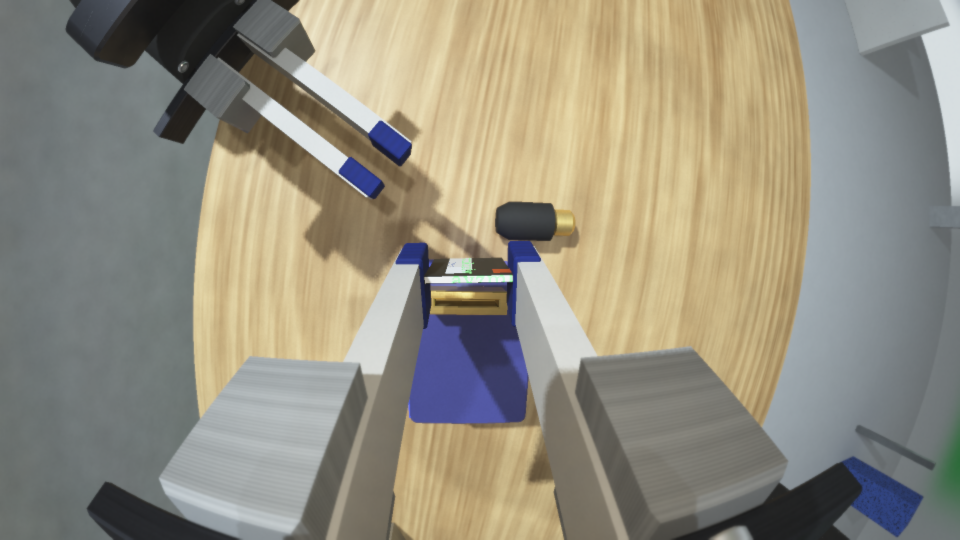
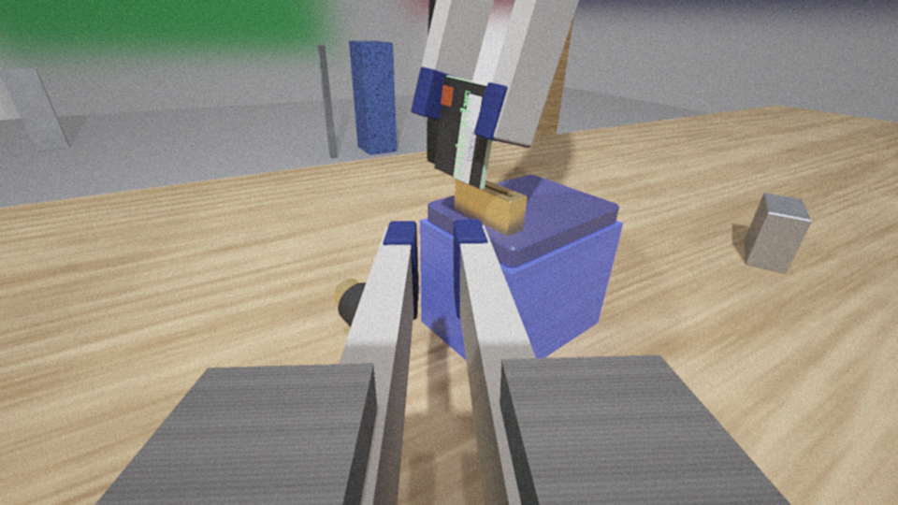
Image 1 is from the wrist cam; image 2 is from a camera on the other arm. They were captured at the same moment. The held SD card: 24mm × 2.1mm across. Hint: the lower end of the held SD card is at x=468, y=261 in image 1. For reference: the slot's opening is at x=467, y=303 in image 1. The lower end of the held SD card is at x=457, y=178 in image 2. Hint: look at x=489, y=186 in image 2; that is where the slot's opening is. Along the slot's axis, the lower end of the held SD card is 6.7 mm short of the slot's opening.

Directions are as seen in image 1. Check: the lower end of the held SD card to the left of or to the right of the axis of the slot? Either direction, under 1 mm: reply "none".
none
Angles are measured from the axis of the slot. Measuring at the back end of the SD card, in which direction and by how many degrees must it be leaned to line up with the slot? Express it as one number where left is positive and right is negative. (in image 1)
-3°
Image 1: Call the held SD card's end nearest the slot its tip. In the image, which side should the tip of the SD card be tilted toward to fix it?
Left
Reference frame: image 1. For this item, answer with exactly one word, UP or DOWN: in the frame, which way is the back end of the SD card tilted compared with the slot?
DOWN
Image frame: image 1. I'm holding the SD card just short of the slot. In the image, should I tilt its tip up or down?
Down
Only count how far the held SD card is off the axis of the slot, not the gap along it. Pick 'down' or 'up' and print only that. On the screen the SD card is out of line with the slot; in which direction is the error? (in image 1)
up
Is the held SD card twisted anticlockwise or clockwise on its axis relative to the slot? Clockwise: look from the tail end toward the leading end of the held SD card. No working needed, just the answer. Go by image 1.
anticlockwise
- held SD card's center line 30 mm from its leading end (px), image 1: x=468, y=277
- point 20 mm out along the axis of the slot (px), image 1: x=470, y=314
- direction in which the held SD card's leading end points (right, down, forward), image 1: [-0.04, -0.18, 0.98]
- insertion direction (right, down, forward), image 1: [-0.09, -0.09, 0.99]
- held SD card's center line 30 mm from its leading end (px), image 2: x=470, y=88
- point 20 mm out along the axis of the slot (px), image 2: x=493, y=133
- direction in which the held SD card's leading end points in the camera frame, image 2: [-0.12, 0.88, 0.46]
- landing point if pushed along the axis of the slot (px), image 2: x=457, y=195
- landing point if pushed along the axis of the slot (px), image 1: x=467, y=259
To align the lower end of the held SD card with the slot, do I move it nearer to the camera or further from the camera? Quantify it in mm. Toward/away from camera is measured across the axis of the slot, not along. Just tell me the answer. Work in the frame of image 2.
further, 11.5 mm
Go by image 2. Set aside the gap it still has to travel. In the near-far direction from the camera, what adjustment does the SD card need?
Move it farther from the camera.
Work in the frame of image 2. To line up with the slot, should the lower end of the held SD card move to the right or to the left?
right
